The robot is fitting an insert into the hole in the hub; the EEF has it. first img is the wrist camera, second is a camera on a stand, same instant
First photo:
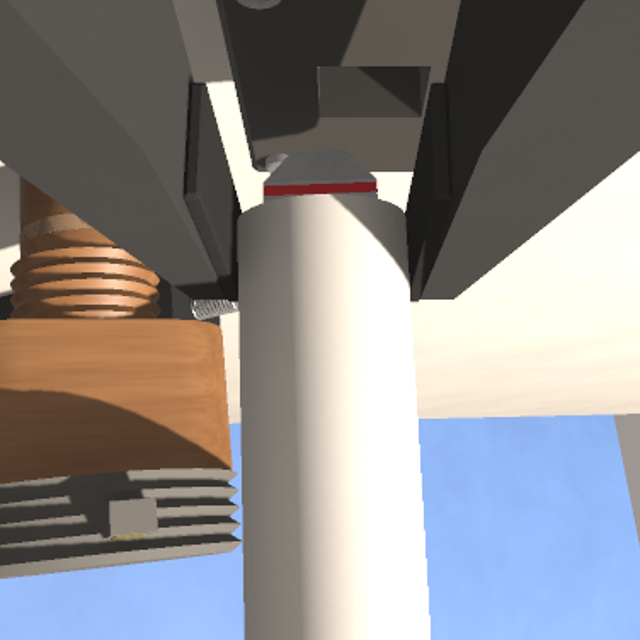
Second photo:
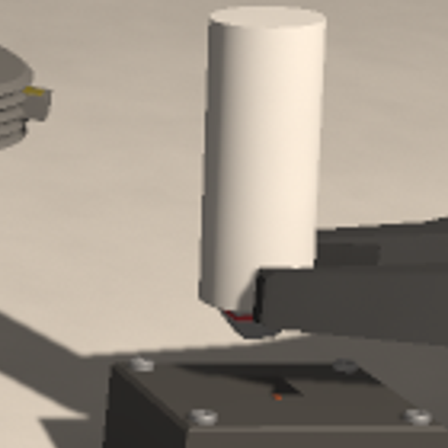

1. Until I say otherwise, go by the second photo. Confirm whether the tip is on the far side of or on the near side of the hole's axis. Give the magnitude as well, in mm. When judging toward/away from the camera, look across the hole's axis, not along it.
6.8 mm to the far side

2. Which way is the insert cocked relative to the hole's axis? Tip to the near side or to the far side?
Far side

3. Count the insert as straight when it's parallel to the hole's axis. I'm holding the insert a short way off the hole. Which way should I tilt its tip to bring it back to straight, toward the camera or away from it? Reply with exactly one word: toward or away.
toward

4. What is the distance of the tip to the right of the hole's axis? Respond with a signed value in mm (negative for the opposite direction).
-2.8

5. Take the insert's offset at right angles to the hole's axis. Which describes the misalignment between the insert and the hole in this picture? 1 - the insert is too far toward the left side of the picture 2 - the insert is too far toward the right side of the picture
1
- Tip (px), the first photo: [319, 159]
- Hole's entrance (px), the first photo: [372, 93]
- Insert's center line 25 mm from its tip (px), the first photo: [326, 341]
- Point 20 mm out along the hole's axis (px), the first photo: [373, 227]
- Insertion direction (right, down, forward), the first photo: [0.00, -0.95, 0.31]
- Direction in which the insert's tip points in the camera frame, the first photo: [-0.04, -0.97, 0.23]
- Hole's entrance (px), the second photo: [260, 385]
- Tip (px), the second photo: [253, 333]
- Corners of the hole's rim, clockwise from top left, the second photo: [218, 375], [279, 376], [304, 394], [241, 394]
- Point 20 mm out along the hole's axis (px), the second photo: [270, 300]
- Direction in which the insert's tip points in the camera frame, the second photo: [-0.02, 0.96, 0.27]
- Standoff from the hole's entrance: 10.1 mm
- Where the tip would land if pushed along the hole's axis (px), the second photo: [249, 376]
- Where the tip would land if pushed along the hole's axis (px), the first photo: [319, 93]
